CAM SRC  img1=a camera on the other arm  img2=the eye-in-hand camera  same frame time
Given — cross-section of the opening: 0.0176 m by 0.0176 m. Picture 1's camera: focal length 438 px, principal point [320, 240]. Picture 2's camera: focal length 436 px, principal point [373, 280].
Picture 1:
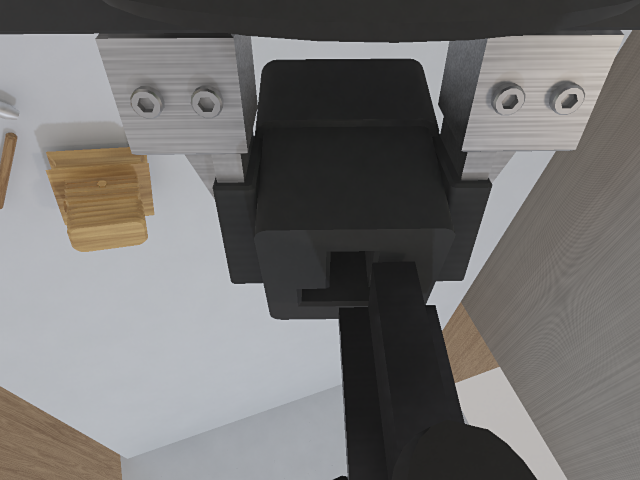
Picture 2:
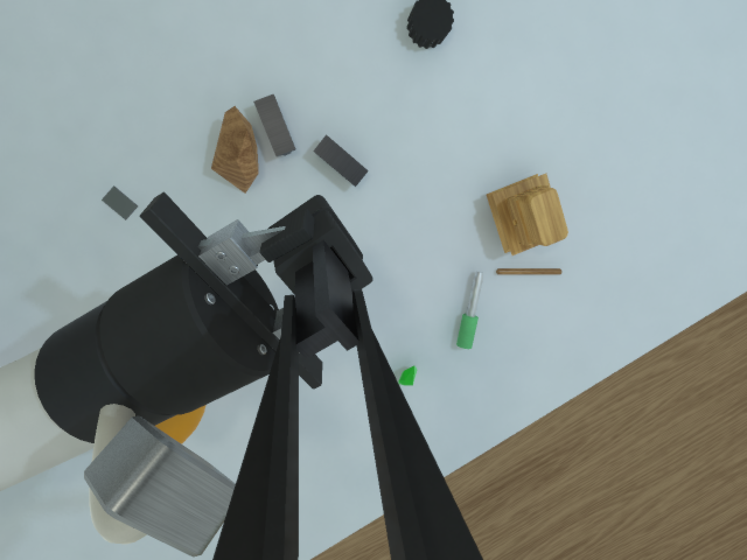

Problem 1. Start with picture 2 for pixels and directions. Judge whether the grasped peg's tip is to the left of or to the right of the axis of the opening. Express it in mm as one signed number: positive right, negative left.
-1.8

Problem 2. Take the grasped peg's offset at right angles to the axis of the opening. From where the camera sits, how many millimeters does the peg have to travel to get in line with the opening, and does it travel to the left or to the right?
1.8 mm, to the right

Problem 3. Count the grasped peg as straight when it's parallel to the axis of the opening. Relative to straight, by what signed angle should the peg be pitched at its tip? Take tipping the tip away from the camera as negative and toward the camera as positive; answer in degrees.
-2.0°

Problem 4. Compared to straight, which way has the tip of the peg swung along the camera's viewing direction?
Toward the camera

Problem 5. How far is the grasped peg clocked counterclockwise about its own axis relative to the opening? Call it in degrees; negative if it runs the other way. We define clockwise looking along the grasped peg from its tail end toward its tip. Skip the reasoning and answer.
1.3

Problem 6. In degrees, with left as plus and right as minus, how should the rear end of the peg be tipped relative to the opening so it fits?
-8.4°

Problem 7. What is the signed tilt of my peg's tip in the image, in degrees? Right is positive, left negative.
8.4°

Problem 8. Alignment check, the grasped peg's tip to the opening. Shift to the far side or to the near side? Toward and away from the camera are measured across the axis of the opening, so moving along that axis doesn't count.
Far side

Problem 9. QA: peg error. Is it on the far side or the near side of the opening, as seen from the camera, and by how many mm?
Near side, 6.3 mm
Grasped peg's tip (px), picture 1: [388, 294]
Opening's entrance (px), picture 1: [349, 281]
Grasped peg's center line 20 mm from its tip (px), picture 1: [407, 409]
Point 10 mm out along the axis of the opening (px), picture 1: [353, 334]
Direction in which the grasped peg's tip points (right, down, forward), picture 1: [-0.02, -0.72, 0.70]
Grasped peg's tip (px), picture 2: [318, 266]
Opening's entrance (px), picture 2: [326, 275]
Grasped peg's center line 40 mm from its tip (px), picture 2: [322, 328]
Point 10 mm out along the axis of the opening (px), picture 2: [330, 286]
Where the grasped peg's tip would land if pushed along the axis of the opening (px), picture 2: [316, 263]
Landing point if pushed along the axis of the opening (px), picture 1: [387, 280]

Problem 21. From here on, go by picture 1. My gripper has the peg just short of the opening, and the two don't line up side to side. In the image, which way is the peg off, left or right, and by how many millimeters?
Right, 6.5 mm

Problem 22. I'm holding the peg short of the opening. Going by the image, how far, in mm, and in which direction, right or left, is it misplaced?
6.5 mm, right
